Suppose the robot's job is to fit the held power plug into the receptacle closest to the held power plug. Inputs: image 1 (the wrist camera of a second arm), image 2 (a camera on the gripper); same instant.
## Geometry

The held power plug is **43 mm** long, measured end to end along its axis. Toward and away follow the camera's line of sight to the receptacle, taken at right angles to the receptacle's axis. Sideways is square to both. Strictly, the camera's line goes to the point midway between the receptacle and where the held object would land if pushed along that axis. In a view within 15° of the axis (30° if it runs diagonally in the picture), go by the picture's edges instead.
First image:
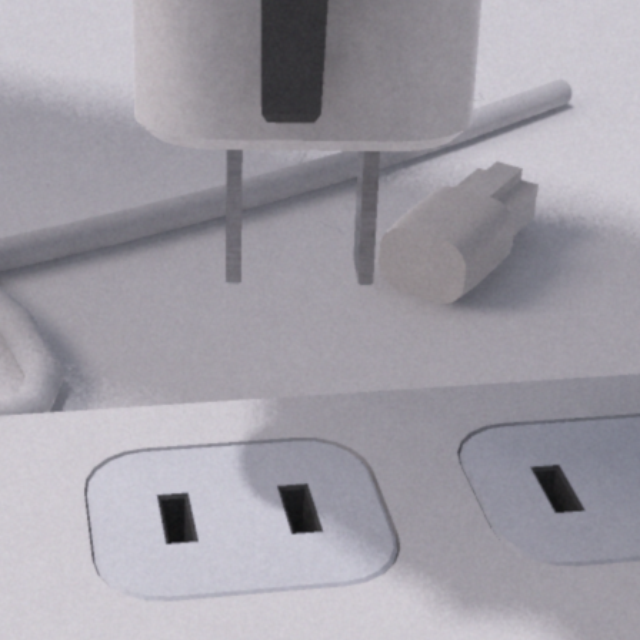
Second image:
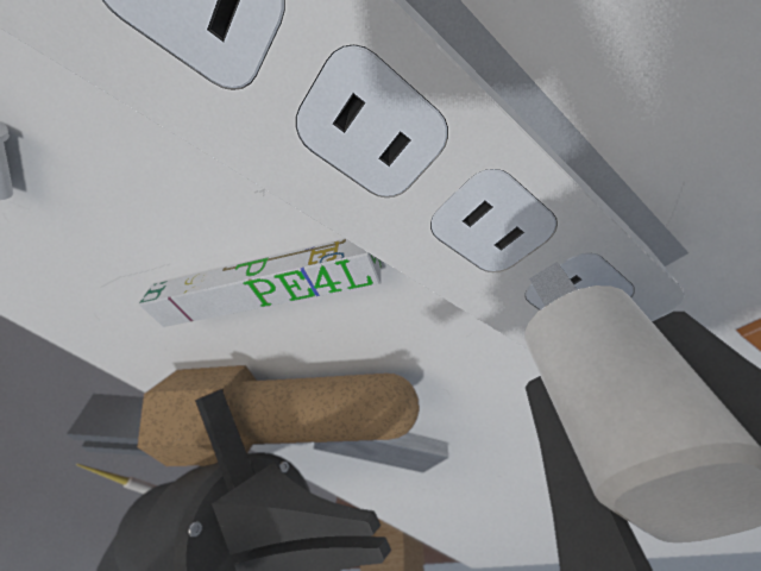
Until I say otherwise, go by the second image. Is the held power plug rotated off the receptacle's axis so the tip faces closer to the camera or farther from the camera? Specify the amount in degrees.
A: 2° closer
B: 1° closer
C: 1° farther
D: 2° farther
D
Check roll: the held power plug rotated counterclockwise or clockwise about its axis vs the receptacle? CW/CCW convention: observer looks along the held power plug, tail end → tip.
Clockwise
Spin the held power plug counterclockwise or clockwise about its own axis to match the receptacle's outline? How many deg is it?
9° counterclockwise
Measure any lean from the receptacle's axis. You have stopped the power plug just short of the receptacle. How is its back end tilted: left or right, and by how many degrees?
Right, 5°
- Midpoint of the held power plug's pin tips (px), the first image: (298, 273)
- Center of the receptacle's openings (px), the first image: (238, 513)
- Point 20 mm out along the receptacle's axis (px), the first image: (245, 347)
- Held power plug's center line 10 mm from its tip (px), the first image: (301, 177)
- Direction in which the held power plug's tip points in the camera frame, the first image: [-0.01, 0.90, 0.43]
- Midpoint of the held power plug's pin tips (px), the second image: (557, 287)
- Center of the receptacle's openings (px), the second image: (493, 226)
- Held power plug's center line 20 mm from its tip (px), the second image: (605, 361)
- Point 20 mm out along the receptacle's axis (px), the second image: (511, 277)
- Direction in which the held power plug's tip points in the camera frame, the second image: [-0.03, -0.63, 0.77]
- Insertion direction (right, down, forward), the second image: [0.03, -0.69, 0.72]
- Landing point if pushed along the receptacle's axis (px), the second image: (527, 223)
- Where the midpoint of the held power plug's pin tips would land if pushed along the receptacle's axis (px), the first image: (286, 472)
